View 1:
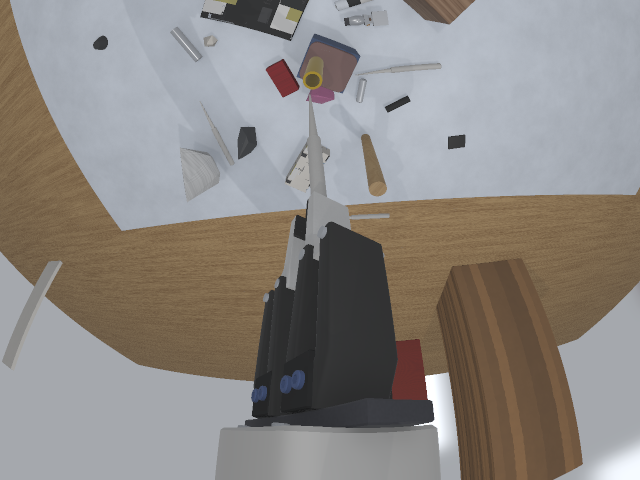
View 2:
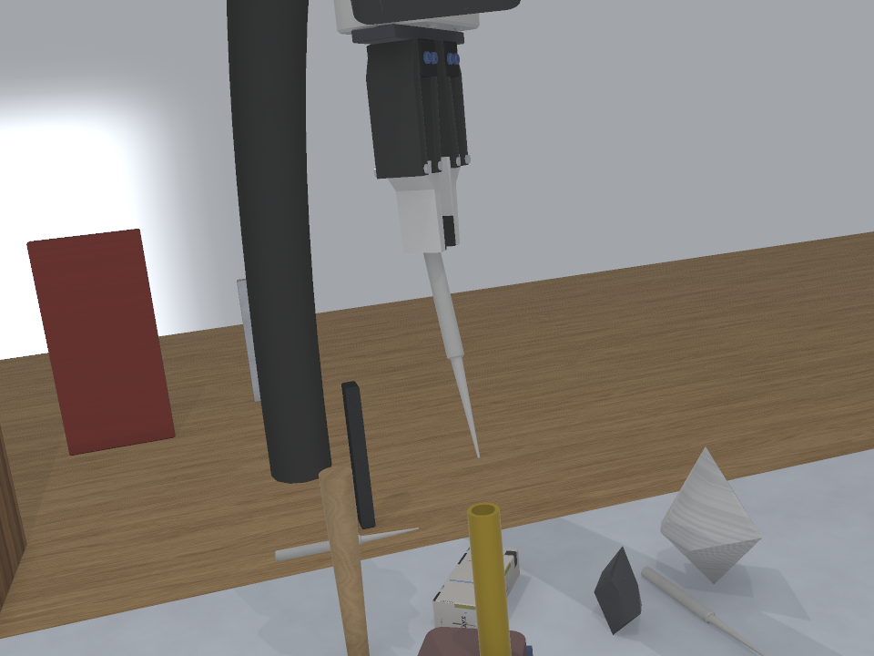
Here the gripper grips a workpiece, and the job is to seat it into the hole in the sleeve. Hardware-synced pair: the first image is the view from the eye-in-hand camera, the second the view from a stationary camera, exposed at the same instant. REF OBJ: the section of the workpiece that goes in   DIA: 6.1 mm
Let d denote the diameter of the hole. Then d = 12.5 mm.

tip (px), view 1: (309, 94)
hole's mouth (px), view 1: (312, 80)
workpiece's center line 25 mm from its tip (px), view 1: (311, 113)
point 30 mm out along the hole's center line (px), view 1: (310, 89)
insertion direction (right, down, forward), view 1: [0.02, -0.73, 0.68]
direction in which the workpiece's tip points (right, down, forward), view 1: [-0.07, -0.90, 0.43]
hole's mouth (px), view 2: (483, 509)
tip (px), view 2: (478, 457)
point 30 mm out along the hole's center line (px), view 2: (478, 455)
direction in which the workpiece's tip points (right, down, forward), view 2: [0.22, 0.97, -0.05]
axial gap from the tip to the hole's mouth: 26 mm
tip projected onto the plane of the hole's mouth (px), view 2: (482, 505)
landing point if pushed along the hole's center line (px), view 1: (311, 86)
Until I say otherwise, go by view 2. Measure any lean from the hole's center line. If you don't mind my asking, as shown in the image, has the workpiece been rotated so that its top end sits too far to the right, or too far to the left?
Its top end sits 8° too far to the left.
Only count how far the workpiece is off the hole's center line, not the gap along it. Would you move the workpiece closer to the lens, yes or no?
Yes
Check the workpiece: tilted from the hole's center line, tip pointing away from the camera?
no
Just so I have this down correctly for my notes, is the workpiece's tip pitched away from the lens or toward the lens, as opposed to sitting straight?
Toward
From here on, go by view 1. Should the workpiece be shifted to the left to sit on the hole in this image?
No
